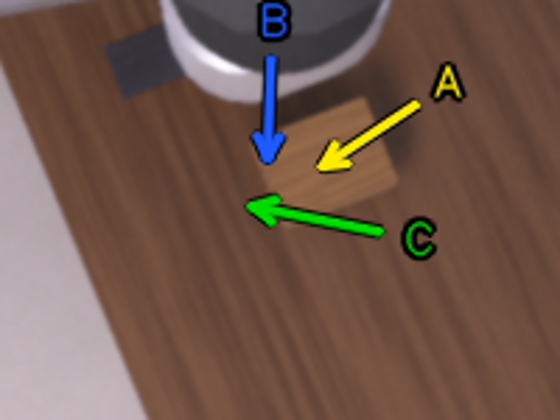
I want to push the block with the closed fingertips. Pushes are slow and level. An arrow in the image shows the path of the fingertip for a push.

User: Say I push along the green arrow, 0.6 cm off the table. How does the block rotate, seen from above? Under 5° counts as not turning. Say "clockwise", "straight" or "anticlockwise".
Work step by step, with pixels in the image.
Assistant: The push goes from (379, 231) to (252, 206).
In the image, it goes mostly left.
The center of mass is at (324, 163).
The push's line passes below the center of mass.
Pushing left, below the center of mass, turns it clockwise.
Answer: clockwise
